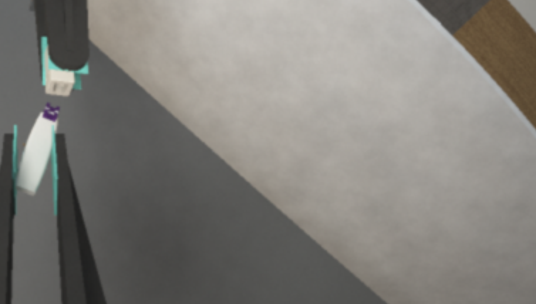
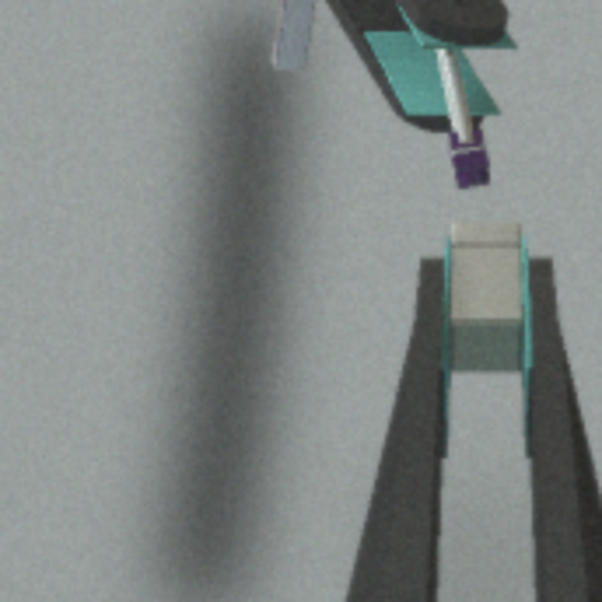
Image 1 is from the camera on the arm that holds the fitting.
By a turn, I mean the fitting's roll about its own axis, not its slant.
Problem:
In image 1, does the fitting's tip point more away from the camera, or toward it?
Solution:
away

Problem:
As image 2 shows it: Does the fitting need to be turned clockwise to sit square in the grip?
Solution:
yes

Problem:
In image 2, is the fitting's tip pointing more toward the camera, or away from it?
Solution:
toward
